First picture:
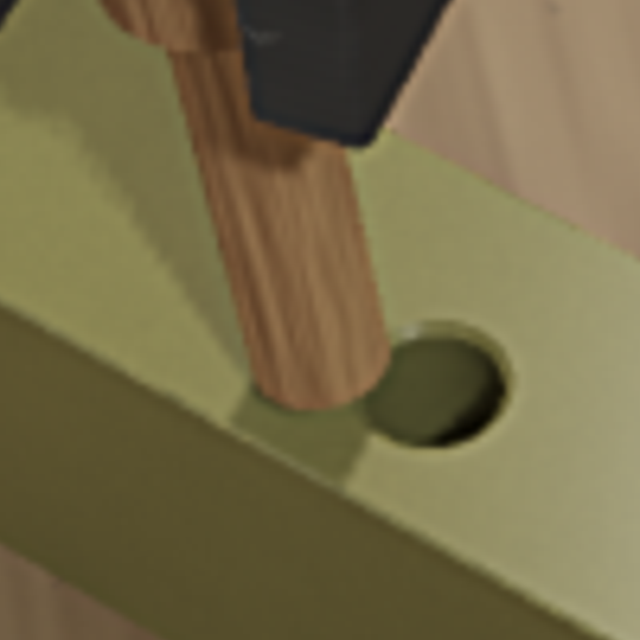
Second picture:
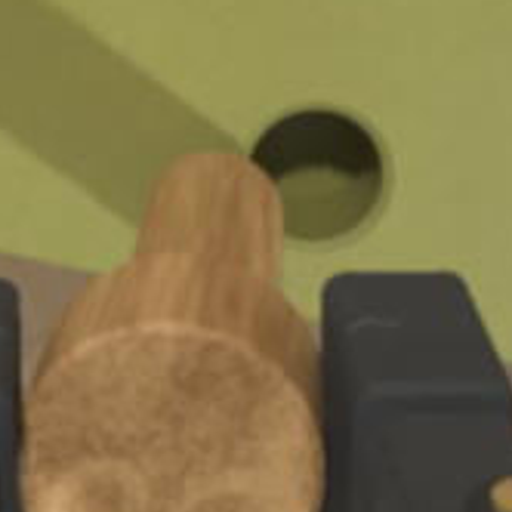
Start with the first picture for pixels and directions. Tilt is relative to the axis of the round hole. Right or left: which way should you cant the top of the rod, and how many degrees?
Right, 3 degrees

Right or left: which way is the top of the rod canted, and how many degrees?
Left, 3 degrees

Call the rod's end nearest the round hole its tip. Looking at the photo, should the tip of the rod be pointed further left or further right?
It should be pointed further left.

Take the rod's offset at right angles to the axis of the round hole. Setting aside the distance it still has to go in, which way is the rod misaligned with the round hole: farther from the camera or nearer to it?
Farther

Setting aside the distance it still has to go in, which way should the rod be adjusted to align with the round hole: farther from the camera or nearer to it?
Nearer

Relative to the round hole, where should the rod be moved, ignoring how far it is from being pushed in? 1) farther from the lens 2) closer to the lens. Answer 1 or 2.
2

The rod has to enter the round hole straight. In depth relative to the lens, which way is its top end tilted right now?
Away from the lens

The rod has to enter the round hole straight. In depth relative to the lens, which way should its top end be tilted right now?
Toward the lens

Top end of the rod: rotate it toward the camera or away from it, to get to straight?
Toward

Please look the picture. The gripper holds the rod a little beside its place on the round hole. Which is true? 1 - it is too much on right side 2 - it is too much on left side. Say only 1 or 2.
2

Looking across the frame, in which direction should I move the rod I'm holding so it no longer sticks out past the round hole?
To the right.

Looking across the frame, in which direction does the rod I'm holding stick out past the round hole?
To the left.
